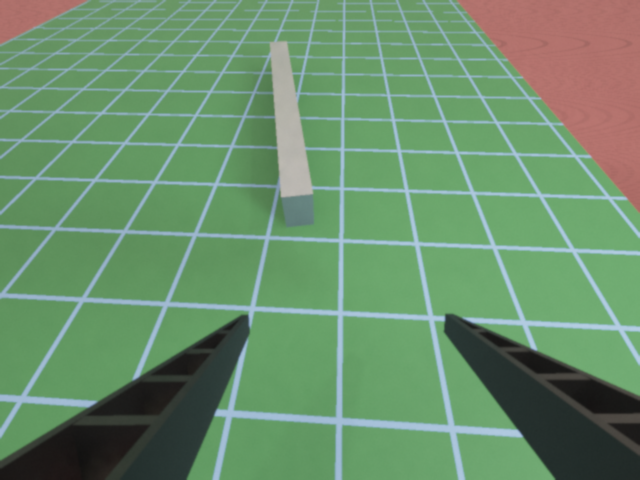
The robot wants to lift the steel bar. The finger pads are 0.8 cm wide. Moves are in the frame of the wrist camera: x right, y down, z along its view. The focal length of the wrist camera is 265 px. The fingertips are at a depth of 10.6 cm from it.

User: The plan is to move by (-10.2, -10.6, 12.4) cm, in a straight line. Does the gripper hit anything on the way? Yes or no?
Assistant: Yes

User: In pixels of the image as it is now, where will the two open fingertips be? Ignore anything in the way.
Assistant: (170, 157) and (260, 156)

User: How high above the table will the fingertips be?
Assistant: 0.1 cm

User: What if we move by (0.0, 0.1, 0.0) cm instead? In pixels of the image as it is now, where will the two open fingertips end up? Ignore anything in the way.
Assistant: (249, 325) and (444, 324)

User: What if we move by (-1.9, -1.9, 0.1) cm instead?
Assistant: (204, 275) and (397, 274)

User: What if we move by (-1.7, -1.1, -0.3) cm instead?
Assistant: (203, 298) and (403, 296)
